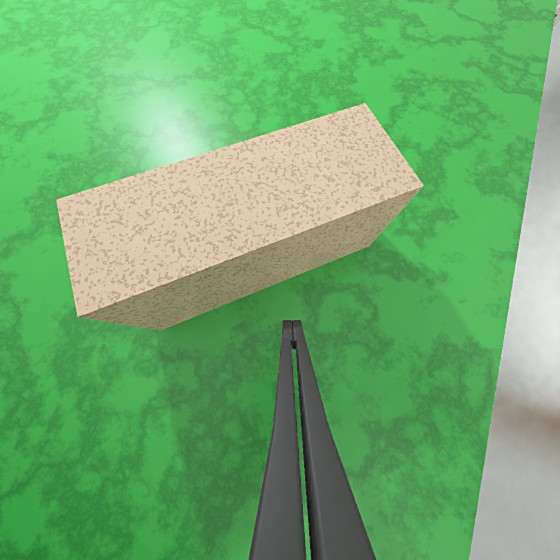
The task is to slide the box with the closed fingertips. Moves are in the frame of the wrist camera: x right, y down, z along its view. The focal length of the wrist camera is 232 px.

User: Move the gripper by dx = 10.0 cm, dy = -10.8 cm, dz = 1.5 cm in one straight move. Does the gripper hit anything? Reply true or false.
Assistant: true

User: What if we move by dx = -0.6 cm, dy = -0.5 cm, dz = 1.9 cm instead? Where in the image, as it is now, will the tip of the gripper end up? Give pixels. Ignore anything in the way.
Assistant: (281, 311)

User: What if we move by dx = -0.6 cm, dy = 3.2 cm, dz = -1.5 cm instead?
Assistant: (283, 388)

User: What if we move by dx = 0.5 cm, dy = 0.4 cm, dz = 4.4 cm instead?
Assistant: (295, 318)

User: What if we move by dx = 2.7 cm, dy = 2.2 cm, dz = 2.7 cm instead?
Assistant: (327, 347)

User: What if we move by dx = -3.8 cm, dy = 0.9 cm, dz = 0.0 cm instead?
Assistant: (230, 339)

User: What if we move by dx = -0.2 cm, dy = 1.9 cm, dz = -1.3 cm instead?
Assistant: (288, 362)

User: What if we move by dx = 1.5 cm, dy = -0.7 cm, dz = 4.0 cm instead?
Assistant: (308, 305)

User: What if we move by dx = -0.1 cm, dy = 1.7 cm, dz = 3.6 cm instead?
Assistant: (288, 337)
